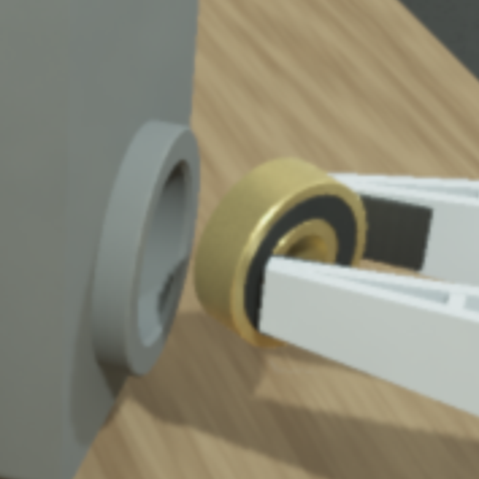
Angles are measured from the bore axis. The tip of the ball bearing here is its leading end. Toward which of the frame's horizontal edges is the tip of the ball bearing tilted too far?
Toward the top edge
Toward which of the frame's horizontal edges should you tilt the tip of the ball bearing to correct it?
Toward the bottom edge
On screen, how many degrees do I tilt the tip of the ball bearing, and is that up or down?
16°, down
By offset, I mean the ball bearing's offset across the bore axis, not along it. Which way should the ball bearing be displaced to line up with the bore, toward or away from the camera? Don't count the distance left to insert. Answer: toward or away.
away
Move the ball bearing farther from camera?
Yes
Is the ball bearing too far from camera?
No
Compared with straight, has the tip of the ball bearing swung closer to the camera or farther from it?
farther
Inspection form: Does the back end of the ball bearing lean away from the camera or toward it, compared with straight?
The back end leans 30° toward the camera.
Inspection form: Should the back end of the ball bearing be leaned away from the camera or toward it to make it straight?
The back end should be leaned 30° away from the camera.
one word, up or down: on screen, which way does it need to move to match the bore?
down
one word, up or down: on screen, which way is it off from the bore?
up
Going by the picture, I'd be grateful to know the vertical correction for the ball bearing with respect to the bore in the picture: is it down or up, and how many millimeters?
Down, 4.6 mm
